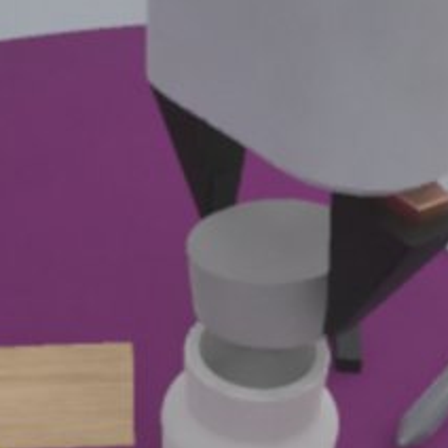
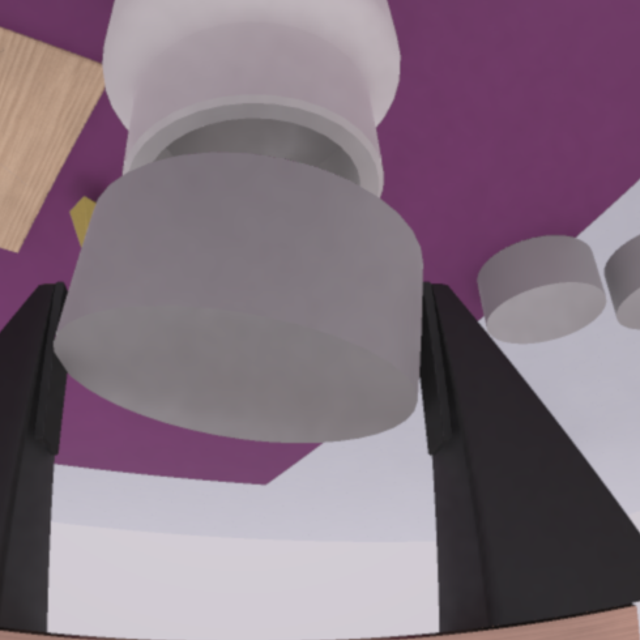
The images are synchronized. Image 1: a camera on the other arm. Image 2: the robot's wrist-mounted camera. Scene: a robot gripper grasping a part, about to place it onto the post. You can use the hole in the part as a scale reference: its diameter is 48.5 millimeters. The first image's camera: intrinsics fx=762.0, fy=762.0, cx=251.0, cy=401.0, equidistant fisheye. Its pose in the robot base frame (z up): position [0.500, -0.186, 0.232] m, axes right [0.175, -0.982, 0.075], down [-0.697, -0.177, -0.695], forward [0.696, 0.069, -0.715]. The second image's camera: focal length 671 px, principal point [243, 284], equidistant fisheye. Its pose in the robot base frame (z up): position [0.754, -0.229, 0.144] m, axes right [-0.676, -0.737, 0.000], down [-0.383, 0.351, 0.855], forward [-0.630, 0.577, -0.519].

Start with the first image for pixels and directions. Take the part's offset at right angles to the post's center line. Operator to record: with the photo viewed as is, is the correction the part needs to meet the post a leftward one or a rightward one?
Leftward

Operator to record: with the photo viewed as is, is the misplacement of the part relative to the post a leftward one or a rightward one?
Rightward

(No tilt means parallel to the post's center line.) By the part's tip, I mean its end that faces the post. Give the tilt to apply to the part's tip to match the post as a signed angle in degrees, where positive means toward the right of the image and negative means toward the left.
-8°

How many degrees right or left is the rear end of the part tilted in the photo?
8° left.

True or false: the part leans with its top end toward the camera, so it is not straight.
False

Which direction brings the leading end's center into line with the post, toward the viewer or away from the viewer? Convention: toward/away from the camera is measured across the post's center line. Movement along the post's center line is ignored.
toward

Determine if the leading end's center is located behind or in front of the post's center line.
behind

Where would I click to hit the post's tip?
[257, 347]

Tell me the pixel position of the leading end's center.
[277, 298]

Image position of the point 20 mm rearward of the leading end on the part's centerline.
[274, 243]

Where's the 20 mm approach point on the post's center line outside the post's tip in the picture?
[263, 298]

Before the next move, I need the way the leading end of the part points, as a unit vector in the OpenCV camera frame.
[0.06, 0.76, 0.65]

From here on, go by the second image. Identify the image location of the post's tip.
[253, 195]

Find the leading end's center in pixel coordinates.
[254, 258]

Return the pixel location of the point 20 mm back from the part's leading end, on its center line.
[234, 378]

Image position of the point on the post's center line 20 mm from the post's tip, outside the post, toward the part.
[254, 291]

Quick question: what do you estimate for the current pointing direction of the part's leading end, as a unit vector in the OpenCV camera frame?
[0.15, -0.87, 0.47]

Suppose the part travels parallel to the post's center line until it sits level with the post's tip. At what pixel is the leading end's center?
[253, 173]

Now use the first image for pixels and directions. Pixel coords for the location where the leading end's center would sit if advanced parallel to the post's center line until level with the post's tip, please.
[272, 341]
